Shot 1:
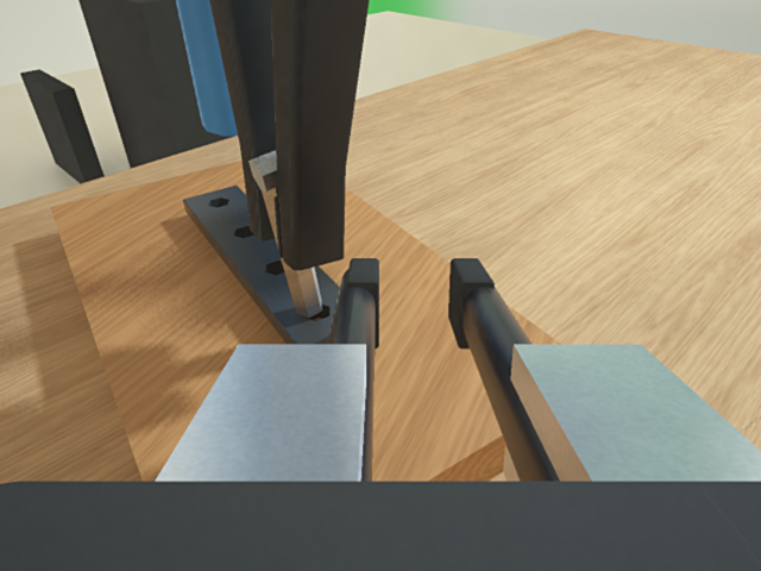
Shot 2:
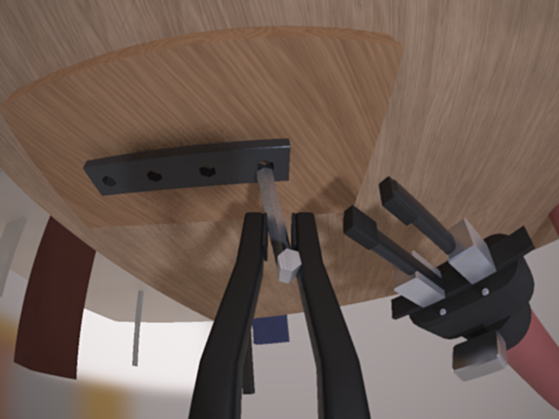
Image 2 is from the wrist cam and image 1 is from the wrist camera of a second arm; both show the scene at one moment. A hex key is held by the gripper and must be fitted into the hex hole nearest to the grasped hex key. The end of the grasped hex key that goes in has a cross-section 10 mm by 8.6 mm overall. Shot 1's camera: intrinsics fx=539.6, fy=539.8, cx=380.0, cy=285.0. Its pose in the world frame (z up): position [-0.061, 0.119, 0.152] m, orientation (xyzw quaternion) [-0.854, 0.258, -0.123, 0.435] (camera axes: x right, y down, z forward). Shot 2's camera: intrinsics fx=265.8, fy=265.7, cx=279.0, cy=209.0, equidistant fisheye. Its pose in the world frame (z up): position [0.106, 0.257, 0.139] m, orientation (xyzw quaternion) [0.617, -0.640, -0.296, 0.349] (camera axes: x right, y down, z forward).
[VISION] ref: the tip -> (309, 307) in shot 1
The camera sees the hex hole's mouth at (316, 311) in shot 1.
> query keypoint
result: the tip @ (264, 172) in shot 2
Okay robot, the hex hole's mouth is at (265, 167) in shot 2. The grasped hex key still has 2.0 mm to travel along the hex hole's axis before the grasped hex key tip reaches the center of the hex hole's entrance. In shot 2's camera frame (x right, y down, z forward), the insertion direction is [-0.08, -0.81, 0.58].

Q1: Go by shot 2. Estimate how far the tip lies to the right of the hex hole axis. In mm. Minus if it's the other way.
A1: -1.1

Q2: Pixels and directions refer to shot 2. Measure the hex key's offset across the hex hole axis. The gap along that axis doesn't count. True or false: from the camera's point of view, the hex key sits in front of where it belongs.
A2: False

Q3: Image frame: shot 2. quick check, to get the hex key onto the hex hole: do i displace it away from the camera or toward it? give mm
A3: toward the camera, 2.0 mm

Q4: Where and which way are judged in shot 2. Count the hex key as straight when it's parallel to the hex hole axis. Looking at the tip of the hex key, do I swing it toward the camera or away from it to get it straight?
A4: Away

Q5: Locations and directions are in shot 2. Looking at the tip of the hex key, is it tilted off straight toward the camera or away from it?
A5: Toward

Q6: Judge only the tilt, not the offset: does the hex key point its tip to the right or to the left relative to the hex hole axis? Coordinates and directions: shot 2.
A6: left

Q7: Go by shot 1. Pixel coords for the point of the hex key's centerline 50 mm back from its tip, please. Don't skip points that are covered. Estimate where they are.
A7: (280, 193)

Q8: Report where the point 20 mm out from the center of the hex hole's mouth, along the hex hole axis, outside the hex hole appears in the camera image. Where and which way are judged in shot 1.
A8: (311, 264)

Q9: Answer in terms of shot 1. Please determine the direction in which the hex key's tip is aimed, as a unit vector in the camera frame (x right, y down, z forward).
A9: [0.07, 0.68, 0.73]

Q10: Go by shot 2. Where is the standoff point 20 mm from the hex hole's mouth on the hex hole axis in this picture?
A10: (267, 194)

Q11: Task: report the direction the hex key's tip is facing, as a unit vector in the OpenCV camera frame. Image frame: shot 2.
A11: [-0.21, -0.87, 0.44]

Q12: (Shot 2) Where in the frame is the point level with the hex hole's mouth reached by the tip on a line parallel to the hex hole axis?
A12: (263, 169)

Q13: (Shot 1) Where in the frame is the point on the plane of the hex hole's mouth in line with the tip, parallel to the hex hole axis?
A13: (310, 312)

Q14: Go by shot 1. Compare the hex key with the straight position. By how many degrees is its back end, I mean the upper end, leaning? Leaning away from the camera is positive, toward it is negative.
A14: -10°

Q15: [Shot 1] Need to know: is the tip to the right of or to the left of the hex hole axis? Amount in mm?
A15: left, 2.3 mm

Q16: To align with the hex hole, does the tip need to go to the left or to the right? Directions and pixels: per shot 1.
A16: right
